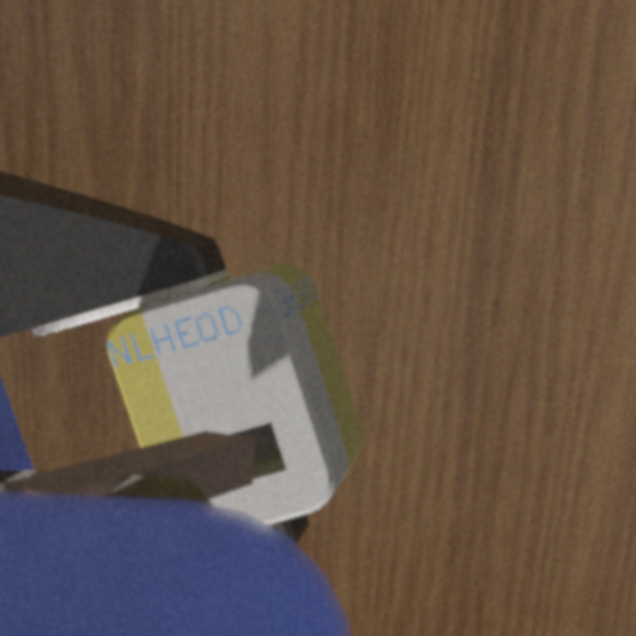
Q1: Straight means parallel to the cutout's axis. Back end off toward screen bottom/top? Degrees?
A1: Toward screen top, 6°
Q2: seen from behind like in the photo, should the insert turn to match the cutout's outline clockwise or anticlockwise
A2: anticlockwise
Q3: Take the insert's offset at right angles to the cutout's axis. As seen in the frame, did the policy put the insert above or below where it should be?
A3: Above
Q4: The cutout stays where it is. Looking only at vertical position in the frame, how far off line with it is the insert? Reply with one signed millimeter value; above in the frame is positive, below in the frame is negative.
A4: +1.8 mm
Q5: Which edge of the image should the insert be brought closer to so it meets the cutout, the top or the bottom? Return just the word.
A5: bottom
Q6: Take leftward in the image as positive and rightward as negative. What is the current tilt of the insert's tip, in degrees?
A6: -21°
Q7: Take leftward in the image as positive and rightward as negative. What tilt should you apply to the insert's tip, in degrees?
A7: 21°
